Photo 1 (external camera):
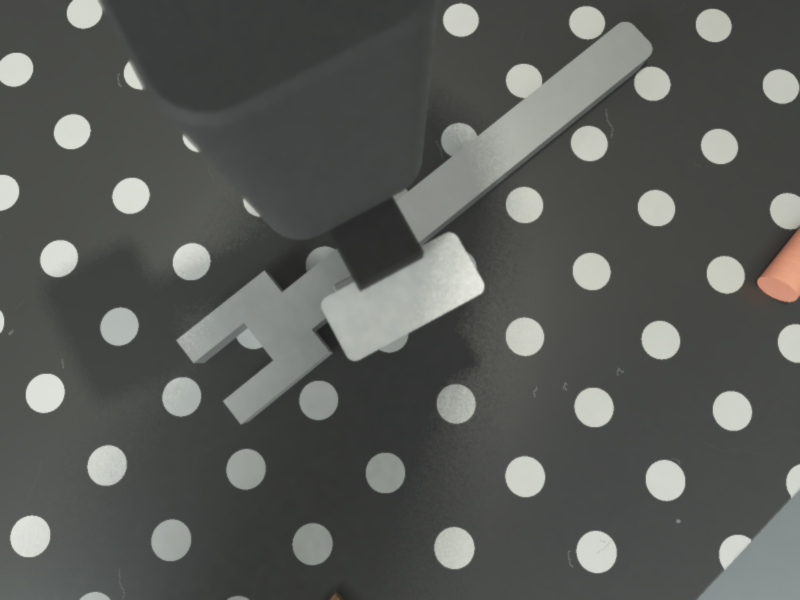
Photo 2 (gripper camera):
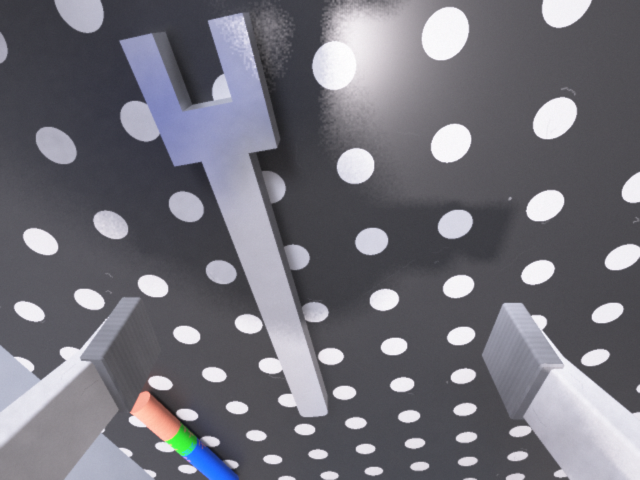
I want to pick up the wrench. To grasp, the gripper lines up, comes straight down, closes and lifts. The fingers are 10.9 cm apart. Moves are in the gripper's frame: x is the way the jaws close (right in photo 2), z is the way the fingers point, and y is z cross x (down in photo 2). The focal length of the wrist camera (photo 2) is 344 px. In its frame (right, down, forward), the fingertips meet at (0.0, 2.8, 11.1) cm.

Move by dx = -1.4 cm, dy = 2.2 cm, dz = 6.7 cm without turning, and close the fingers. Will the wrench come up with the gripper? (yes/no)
yes
